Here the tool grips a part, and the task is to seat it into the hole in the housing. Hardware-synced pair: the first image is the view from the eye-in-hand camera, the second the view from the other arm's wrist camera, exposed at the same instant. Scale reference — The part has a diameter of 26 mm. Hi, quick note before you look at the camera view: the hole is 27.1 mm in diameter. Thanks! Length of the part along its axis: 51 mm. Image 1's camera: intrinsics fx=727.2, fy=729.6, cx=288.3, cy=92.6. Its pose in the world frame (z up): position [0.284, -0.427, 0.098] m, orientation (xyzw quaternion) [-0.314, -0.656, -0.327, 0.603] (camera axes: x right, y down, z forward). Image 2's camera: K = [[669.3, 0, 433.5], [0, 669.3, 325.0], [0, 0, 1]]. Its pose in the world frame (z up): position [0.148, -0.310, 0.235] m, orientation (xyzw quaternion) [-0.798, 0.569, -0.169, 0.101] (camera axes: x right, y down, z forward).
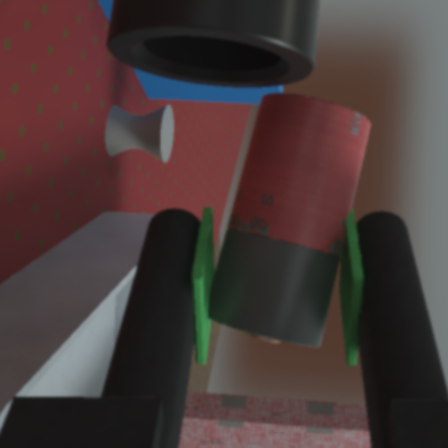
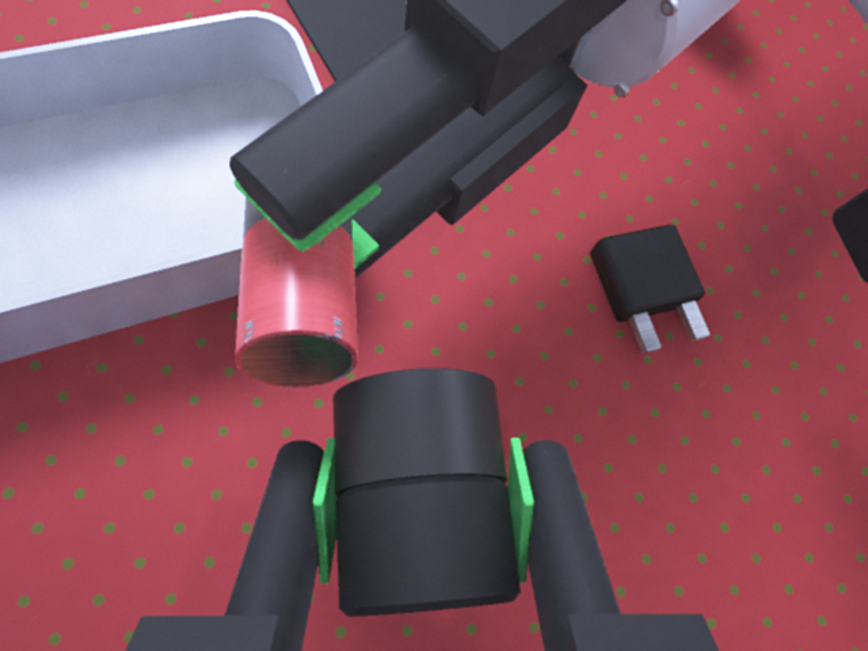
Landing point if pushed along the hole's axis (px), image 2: (297, 371)
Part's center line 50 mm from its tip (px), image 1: (261, 331)
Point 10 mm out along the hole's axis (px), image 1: (205, 111)
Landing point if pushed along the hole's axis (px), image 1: (316, 102)
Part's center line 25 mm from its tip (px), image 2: (298, 268)
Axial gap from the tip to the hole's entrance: 2.1 mm
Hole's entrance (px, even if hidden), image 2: (414, 393)
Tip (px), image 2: (297, 362)
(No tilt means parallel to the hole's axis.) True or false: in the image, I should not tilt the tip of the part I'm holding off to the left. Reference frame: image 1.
False
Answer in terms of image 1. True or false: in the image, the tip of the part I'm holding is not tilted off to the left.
True
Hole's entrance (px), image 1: (211, 61)
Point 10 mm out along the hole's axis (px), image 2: (411, 355)
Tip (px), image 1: (316, 110)
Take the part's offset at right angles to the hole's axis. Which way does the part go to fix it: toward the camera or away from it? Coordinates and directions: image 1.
Toward the camera, 26.0 mm.
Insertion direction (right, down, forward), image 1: [0.08, -0.97, 0.24]
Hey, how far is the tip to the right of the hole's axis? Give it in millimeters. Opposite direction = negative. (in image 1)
23.1
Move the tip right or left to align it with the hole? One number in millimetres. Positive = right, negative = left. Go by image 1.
-23.1
